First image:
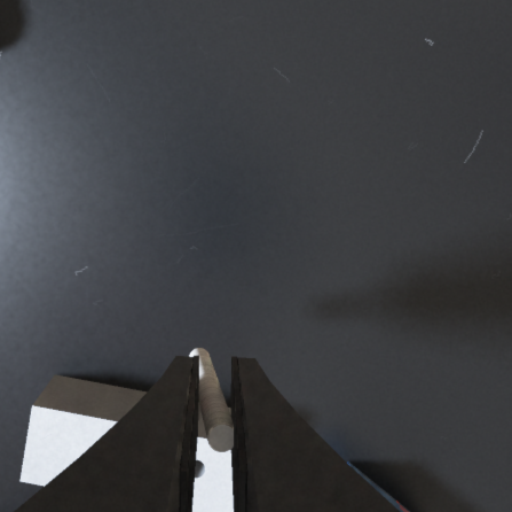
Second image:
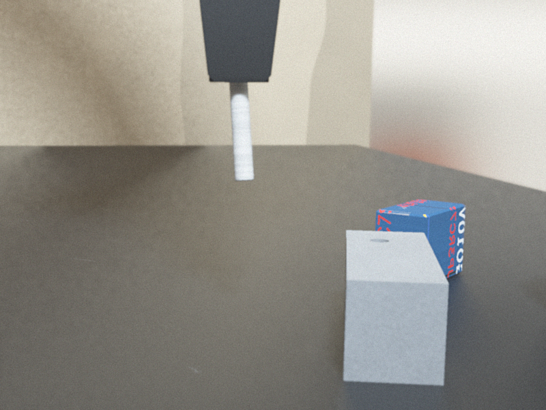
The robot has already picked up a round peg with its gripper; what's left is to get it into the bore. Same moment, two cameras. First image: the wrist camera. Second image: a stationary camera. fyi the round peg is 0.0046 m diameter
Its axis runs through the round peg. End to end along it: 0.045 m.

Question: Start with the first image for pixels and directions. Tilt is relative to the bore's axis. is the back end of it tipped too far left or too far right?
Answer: right
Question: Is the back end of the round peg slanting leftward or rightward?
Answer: It slants rightward.
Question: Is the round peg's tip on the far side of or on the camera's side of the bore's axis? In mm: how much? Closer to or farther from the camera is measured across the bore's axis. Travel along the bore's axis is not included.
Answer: 34.1 mm to the camera's side
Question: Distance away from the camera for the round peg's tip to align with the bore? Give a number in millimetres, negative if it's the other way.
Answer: +34.1
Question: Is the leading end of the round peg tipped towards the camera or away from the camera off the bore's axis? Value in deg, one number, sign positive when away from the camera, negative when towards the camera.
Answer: +4
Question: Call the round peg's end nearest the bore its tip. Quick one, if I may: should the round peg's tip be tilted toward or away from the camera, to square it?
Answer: Toward
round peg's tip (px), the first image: [199, 357]
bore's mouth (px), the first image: [195, 468]
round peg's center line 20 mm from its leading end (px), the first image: [207, 386]
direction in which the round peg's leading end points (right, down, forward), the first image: [-0.07, 0.00, 1.00]
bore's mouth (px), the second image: [379, 240]
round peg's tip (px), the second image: [244, 180]
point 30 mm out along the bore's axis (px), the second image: [384, 120]
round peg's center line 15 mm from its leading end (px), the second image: [240, 119]
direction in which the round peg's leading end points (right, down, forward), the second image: [0.06, 1.00, 0.05]
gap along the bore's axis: 14.7 mm
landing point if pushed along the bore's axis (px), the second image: [243, 239]
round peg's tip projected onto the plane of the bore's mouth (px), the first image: [201, 337]
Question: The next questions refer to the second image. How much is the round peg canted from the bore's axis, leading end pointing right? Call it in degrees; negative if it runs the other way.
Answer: +5
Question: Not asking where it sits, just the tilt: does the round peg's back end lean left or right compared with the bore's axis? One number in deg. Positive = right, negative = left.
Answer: -5
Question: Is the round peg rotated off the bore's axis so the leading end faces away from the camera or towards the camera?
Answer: towards
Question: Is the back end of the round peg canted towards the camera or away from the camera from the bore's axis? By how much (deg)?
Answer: 6° away
